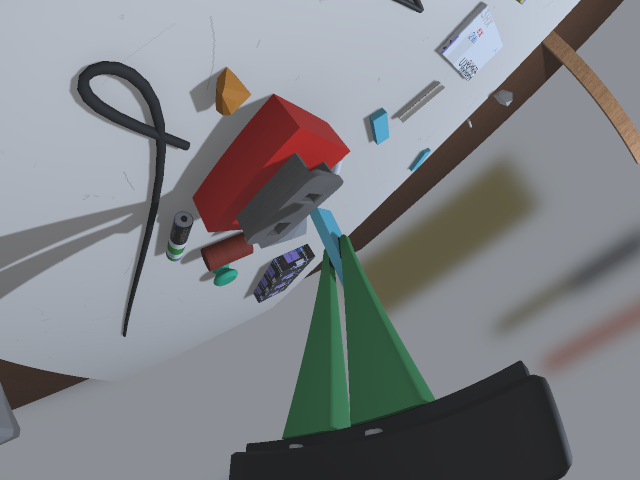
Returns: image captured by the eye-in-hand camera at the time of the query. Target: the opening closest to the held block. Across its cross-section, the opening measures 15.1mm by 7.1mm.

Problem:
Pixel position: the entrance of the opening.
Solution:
(311, 198)

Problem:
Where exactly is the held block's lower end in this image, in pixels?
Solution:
(320, 211)

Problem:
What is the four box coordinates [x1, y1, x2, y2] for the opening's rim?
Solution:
[300, 194, 321, 202]

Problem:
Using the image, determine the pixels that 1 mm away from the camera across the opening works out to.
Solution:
0.6

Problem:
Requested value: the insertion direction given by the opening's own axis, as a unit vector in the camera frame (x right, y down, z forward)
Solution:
[-0.53, -0.82, 0.22]

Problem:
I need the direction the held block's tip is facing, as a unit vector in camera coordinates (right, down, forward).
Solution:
[-0.40, -0.87, 0.30]

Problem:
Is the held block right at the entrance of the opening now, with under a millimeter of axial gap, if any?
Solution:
no

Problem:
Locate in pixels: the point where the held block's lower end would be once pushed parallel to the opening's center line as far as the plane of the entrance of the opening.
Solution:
(311, 198)

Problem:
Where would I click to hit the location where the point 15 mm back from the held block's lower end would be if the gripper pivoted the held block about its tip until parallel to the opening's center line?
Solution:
(333, 232)

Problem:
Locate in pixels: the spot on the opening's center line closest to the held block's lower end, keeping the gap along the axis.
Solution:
(319, 211)

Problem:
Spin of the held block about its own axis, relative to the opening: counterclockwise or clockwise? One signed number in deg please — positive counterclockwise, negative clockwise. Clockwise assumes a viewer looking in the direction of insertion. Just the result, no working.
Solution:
0

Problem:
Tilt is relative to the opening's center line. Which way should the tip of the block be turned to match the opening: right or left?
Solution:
Left

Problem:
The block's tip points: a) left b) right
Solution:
b

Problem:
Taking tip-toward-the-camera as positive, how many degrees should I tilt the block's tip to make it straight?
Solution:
5 degrees

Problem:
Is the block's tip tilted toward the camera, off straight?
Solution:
No.

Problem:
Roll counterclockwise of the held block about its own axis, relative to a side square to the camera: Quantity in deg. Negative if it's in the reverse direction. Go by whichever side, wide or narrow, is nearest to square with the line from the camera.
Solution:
27

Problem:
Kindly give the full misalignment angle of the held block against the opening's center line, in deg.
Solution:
9°
